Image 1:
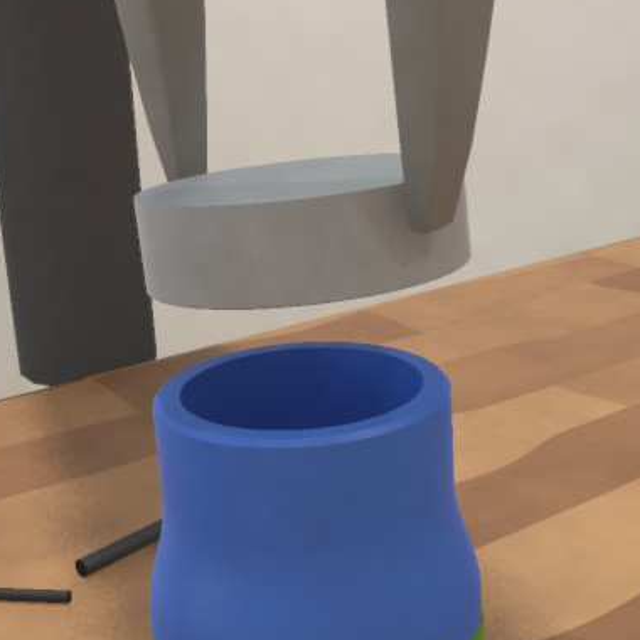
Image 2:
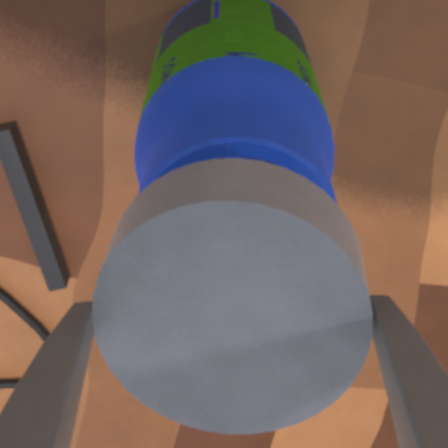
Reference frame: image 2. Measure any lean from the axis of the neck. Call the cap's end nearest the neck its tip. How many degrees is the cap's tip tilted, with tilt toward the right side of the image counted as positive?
4°
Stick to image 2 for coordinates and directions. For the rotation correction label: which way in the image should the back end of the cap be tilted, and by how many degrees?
Right, 4°
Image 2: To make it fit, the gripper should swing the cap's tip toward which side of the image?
Left
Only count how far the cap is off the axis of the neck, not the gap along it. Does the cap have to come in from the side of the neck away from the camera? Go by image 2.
No
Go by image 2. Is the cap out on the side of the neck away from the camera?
No
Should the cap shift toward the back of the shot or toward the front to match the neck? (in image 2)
Toward the back
